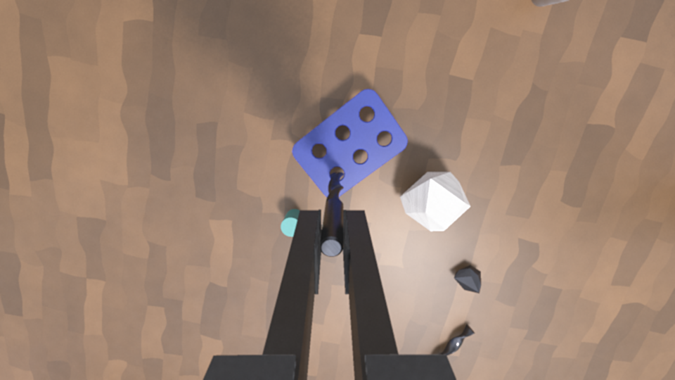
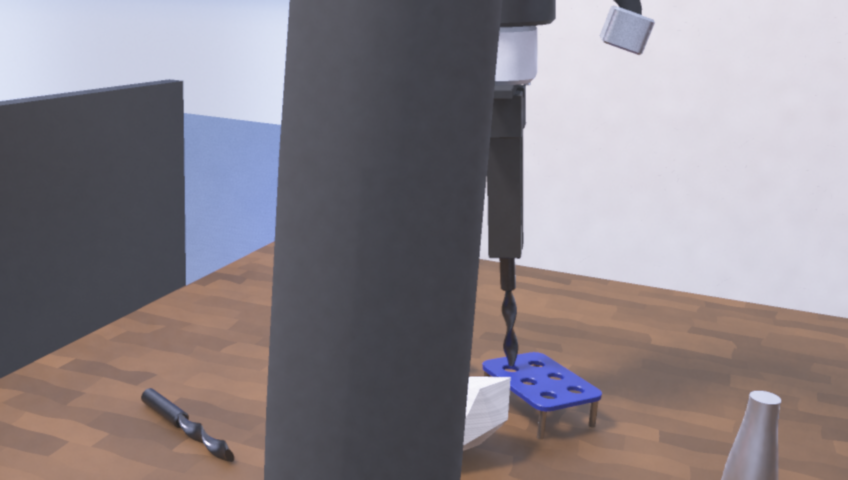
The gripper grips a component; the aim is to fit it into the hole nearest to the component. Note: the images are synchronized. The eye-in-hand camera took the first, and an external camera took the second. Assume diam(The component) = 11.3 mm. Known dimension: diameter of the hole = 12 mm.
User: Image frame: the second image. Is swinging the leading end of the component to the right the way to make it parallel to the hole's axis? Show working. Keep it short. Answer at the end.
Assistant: Leading end at (511, 363)
50 mm back along its center line: (508, 298)
If it were straight, that would be at (517, 299)
The difference has a component of 8.8 px to the left
At about 1.4 px/mm, that's 8.8 / 1.4 = 6.3 mm
Its rear end leans asin(6.3 / 50) = 7° that way, so its leading end points to the right
Answer: No
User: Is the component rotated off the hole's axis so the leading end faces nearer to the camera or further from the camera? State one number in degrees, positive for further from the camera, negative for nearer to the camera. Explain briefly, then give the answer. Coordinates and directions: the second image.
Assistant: Leading end at (511, 363)
50 mm back along its center line: (508, 298)
If it were straight, that would be at (517, 299)
The difference has a component of 0.4 px further from the camera
At about 0.47 px/mm, that's 0.4 / 0.47 = 0.9 mm
Its rear end leans asin(0.9 / 50) = 1° that way, so its leading end points nearer to the camera
Answer: -1
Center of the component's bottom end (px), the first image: (336, 175)
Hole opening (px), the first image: (337, 174)
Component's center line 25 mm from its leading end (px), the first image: (335, 186)
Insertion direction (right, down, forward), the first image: [0.01, -0.26, 0.97]
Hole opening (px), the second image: (510, 368)
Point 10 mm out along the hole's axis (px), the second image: (511, 355)
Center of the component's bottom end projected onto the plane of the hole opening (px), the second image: (510, 368)
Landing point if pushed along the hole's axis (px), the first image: (336, 174)
